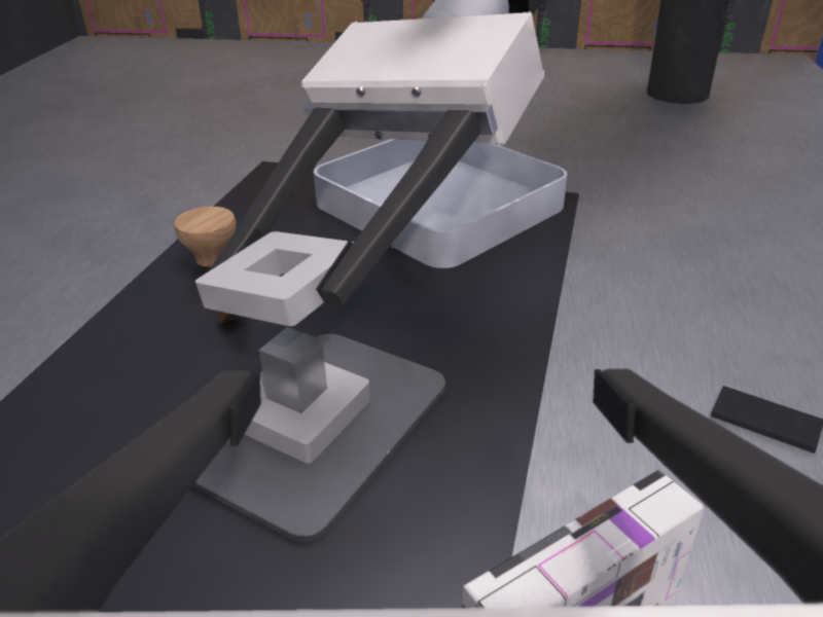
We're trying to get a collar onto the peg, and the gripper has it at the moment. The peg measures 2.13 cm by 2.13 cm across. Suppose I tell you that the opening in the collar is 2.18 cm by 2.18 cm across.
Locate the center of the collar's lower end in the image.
(285, 287)
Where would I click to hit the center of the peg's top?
(290, 344)
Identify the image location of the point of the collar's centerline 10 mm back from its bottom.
(280, 267)
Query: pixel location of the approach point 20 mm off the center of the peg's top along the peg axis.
(286, 310)
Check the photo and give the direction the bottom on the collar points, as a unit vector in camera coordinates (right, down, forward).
[0.14, 0.86, 0.50]
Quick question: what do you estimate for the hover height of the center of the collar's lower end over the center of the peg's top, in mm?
32.8
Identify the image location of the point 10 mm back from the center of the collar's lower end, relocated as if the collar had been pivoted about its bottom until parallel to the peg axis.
(282, 268)
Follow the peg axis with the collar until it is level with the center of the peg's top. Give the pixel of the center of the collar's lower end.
(292, 345)
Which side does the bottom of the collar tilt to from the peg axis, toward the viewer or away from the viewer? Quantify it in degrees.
6 deg toward
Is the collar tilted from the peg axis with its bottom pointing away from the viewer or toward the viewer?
toward
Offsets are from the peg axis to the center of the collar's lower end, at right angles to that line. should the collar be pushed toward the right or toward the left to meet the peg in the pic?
toward the left
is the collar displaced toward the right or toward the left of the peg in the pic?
toward the right
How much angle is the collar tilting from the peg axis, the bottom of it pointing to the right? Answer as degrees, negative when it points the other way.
+6
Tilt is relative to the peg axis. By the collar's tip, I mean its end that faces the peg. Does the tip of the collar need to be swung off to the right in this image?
No.
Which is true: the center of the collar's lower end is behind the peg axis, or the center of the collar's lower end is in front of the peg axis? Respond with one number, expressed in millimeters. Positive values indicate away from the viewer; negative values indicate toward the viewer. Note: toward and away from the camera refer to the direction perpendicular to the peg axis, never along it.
-0.9
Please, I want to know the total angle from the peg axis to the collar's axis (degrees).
9
